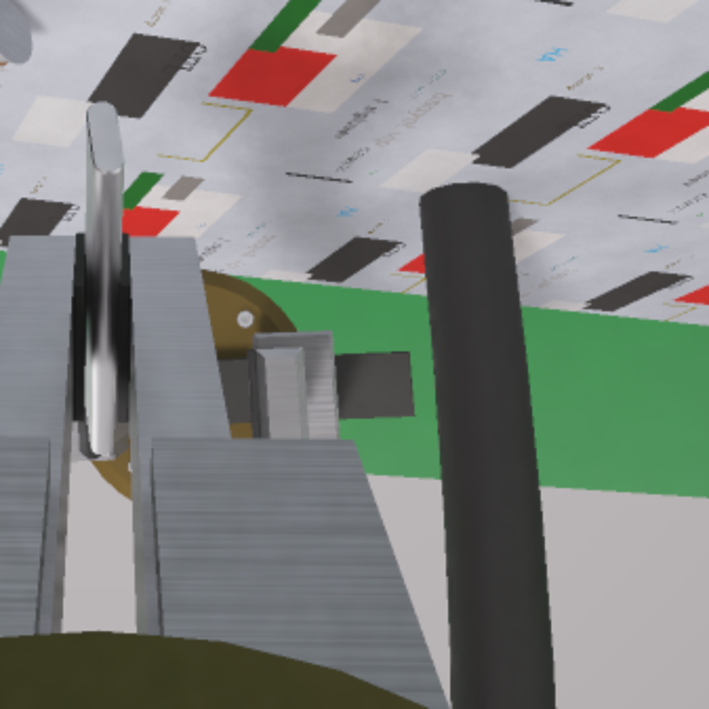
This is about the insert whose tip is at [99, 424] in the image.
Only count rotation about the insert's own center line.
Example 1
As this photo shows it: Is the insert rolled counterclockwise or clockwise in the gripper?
Counterclockwise

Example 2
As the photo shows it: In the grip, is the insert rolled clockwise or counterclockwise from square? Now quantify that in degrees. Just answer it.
Counterclockwise, 7 degrees
